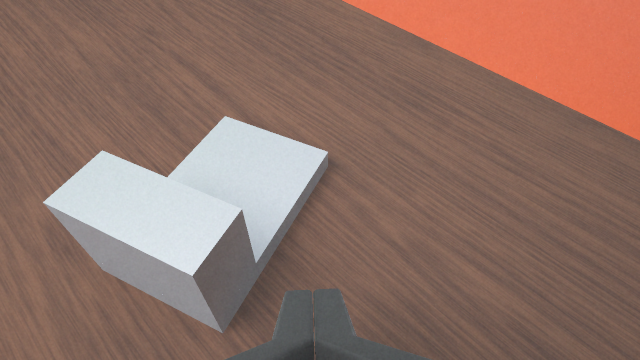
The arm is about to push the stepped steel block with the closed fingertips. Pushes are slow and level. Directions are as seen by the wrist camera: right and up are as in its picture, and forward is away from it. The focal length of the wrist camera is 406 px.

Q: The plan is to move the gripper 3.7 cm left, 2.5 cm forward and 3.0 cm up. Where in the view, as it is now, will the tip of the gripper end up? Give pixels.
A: [208, 215]

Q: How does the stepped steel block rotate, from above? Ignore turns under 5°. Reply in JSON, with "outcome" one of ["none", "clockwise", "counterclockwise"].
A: {"outcome": "none"}

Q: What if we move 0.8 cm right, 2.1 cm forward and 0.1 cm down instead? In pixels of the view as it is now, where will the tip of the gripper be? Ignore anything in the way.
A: [338, 305]
